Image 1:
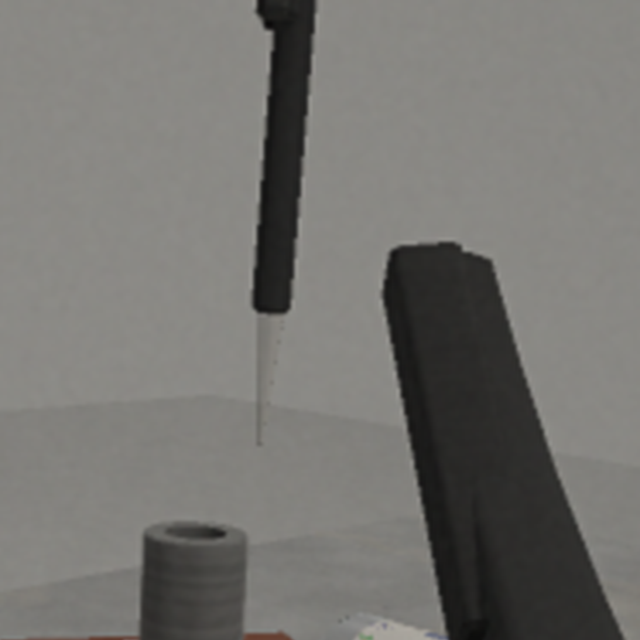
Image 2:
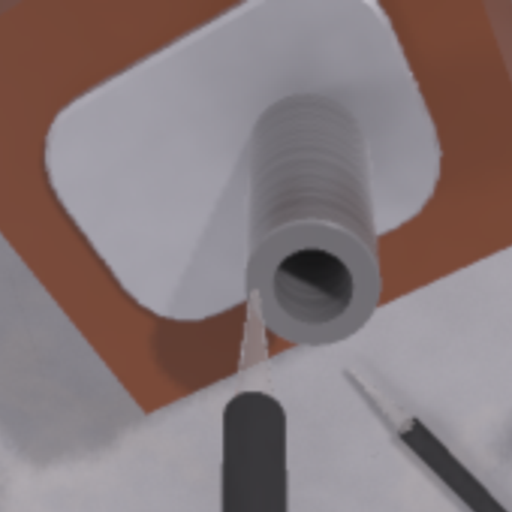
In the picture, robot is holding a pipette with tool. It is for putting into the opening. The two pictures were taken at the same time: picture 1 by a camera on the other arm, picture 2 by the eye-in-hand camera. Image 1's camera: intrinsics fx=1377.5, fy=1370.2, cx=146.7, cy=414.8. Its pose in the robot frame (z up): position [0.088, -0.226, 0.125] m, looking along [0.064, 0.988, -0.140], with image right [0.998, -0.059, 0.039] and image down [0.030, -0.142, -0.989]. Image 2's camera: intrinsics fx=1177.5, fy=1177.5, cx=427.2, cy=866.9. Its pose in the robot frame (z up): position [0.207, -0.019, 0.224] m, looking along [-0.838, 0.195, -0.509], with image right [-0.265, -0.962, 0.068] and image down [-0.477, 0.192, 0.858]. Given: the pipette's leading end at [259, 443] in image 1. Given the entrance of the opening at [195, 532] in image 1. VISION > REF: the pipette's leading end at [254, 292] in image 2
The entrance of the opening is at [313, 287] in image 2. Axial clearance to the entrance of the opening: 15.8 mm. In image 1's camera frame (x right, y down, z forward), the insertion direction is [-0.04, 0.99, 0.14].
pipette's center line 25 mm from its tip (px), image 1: [271, 305]
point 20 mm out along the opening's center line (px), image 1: [200, 422]
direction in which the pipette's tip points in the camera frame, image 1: [-0.07, 0.99, 0.15]
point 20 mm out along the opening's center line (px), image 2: [316, 379]
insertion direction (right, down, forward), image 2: [-0.07, -0.86, 0.51]
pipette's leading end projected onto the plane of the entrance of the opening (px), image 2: [255, 220]
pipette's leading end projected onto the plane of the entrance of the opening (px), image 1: [255, 529]

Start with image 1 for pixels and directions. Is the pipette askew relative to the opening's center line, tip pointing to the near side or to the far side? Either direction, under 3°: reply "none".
none

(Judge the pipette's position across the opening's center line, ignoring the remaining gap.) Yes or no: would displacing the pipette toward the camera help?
Yes

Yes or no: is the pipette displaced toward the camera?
No

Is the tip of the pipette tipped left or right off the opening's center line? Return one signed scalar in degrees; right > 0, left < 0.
-2

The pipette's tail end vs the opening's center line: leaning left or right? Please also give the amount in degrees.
right, 2°

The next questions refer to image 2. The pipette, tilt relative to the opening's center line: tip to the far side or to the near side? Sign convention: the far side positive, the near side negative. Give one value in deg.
2

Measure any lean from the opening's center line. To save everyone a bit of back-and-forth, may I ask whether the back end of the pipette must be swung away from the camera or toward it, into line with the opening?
Away
